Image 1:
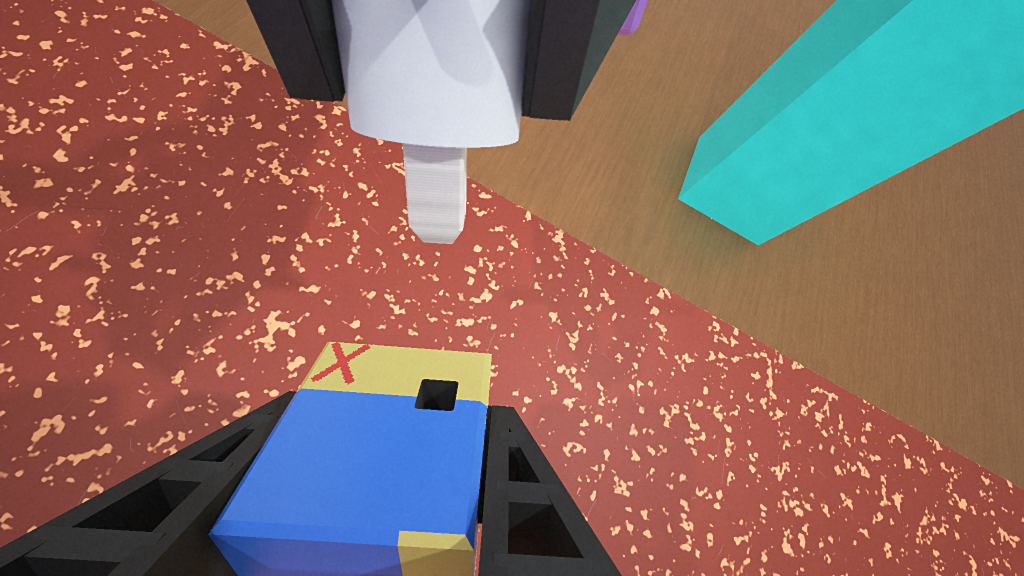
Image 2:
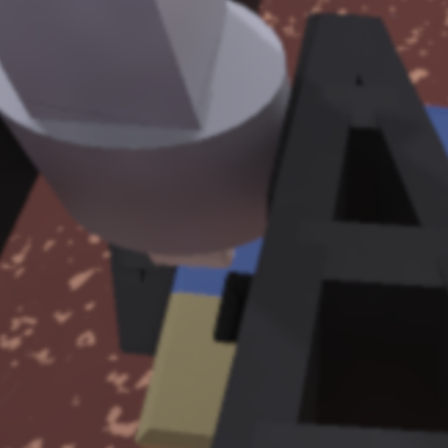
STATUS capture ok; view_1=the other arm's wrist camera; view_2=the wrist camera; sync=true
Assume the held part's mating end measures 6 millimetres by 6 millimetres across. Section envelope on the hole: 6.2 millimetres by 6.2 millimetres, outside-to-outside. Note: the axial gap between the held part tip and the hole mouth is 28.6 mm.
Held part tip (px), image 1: (439, 235)
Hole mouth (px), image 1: (437, 394)
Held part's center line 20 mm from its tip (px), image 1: (434, 40)
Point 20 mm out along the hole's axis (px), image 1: (433, 292)
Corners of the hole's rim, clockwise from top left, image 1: (422, 378), (459, 381), (453, 411), (413, 408)
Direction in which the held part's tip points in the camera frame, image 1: [-0.08, 0.80, 0.59]
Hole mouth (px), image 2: (250, 309)
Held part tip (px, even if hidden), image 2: (203, 232)
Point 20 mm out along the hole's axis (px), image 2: (227, 263)
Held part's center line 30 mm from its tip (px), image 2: (139, 76)
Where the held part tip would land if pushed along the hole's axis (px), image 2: (240, 304)
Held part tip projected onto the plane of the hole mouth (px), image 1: (443, 396)

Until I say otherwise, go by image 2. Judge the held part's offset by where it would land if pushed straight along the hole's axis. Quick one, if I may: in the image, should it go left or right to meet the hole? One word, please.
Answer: right

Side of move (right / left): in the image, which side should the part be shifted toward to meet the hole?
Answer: Right

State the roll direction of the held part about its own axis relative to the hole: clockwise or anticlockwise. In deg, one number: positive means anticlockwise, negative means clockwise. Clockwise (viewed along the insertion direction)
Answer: +3

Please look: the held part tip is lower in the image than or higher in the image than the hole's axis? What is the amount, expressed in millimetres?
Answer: 0 mm

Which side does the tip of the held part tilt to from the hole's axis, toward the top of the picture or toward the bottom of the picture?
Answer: Down

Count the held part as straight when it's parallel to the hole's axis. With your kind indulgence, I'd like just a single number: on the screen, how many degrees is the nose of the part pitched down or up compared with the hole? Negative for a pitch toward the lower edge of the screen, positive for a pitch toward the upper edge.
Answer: -3°

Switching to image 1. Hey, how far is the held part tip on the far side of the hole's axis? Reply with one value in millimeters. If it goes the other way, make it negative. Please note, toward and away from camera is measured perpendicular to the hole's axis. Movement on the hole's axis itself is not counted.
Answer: 0

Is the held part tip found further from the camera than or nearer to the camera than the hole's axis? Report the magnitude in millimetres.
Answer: 0 mm
